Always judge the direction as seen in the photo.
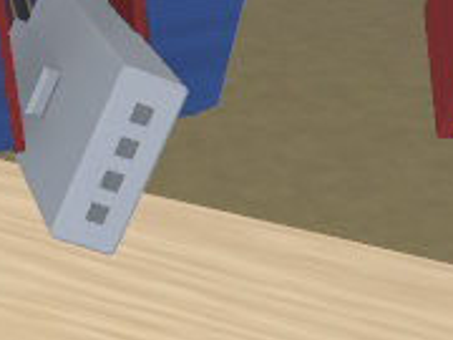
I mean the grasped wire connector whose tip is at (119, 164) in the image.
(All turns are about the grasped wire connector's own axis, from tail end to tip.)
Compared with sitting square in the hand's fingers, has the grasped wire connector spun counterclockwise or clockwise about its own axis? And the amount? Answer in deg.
30 degrees clockwise
